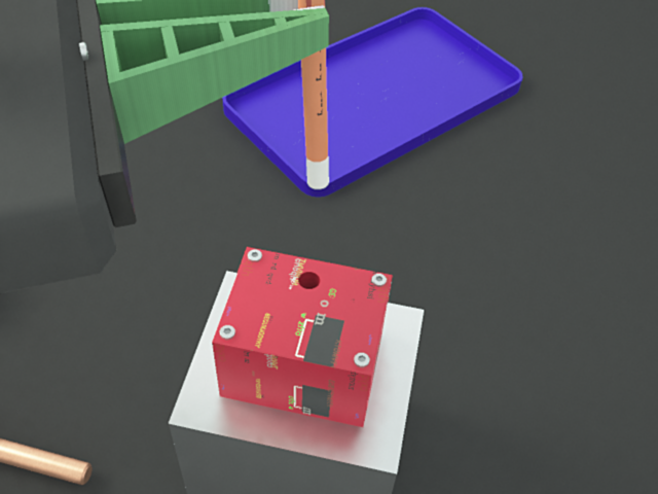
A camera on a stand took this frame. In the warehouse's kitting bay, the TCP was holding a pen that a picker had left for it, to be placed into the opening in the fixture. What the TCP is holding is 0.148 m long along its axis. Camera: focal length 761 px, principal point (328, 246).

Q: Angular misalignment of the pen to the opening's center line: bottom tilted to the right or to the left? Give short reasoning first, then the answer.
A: Bottom at (318, 183)
50 mm back along its center line: (314, 76)
If it were straight, that would be at (322, 80)
The difference has a component of 8.4 px to the left
At about 2.93 px/mm, that's 8.4 / 2.93 = 2.9 mm
Its rear end leans asin(2.9 / 50) = 3° that way, so its bottom points to the right
Final answer: right
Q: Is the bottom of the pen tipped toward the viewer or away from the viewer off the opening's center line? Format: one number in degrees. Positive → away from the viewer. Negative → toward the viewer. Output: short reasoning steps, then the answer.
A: Bottom at (318, 183)
50 mm back along its center line: (314, 76)
If it were straight, that would be at (322, 80)
The difference has a component of 3.2 px away from the viewer
At about 1.84 px/mm, that's 3.2 / 1.84 = 1.7 mm
Its rear end leans asin(1.7 / 50) = 2° that way, so its bottom points toward the viewer
Final answer: -2
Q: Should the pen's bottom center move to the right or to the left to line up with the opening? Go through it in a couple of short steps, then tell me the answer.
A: Bottom at (318, 183), opening at (309, 280)
Gap along the axis ≈ 66.8 mm
Pushed straight in, it lands at (313, 285)
Its miss has a component of 5.0 px to the right
Scale that way ≈ 2.18 px/mm
Offset = 5.0 / 2.18 = 2.3 mm
Final answer: left
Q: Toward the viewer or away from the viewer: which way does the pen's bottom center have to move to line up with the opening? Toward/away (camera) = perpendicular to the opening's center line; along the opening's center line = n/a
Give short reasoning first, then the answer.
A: Bottom at (318, 183), opening at (309, 280)
Gap along the axis ≈ 66.8 mm
Pushed straight in, it lands at (313, 285)
Its miss has a component of 5.4 px toward the viewer
Scale that way ≈ 1.74 px/mm
Offset = 5.4 / 1.74 = 3.1 mm
Final answer: away
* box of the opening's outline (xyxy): [298, 271, 320, 289]
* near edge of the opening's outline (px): (308, 289)
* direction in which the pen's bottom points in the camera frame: [0.02, 0.67, 0.75]
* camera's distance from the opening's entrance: 35.1 cm
